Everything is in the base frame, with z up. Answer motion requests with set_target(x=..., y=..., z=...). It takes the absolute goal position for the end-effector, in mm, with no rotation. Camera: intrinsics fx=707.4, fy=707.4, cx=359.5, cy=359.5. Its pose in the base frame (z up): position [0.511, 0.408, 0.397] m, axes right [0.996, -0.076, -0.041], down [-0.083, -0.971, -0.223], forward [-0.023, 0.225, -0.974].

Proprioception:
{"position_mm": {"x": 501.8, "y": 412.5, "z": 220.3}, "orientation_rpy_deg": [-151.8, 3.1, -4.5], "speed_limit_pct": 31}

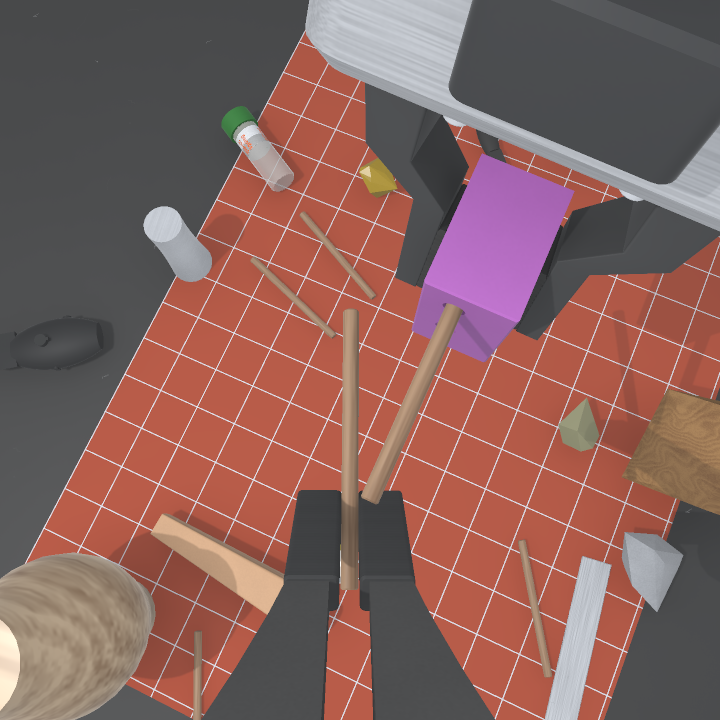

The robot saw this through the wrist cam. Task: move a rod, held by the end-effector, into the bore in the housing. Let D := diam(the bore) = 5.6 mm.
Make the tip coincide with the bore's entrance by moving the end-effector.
set_target(x=525.3, y=405.1, z=223.2)
